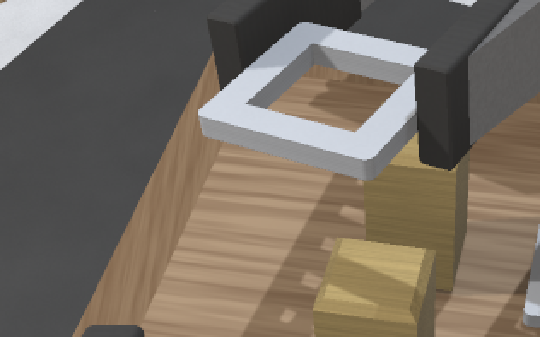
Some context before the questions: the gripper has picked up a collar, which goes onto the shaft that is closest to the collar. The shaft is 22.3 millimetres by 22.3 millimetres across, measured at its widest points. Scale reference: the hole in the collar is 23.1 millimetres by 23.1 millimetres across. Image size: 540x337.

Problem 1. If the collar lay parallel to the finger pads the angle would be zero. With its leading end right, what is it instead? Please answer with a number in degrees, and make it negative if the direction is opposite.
0
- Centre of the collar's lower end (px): [335, 107]
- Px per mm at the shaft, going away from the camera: 3.4
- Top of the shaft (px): [375, 273]
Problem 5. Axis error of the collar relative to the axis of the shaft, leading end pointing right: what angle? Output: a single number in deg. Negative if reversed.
3
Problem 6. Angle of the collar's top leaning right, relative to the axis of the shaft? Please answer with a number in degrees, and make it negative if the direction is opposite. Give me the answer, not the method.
-3
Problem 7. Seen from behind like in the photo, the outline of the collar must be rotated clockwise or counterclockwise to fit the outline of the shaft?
counterclockwise
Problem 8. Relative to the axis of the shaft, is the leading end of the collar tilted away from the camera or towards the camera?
Towards
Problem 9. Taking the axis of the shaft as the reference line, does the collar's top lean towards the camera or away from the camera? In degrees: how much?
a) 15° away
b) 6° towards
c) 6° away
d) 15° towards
c
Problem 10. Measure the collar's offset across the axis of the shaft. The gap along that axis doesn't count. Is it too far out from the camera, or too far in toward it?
Too far out from the camera, 1.3 mm.
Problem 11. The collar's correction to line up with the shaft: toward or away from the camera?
Toward
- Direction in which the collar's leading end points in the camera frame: [0.06, 0.70, 0.71]
